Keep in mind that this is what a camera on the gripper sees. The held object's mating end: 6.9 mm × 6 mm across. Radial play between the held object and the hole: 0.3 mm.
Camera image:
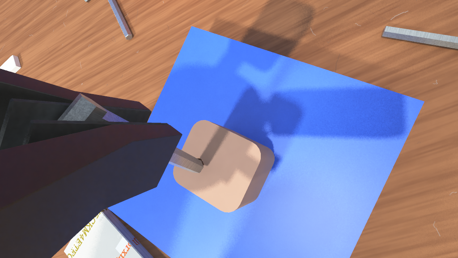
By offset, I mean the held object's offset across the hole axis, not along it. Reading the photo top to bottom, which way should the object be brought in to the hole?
Toward the top
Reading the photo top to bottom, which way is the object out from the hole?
Toward the bottom
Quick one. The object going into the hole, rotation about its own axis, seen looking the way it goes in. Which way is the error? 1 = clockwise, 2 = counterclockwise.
1
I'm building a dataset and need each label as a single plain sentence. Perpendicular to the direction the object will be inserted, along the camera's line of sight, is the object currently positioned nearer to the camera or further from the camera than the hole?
It is positioned nearer to the camera.
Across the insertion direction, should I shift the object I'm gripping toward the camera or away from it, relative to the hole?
I should shift it away from the camera.
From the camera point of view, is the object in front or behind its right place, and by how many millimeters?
In front, 2.4 mm
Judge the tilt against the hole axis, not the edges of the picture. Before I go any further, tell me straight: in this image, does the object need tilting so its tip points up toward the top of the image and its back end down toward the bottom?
Yes
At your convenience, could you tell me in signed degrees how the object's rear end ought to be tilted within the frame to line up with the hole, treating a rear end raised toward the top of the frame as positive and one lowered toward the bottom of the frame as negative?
-9°
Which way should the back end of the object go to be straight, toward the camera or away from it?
Away from the camera, by 7°.
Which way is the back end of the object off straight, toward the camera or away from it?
Toward the camera, by 7°.
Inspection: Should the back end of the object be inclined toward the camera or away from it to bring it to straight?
The back end should be inclined 7° away from the camera.
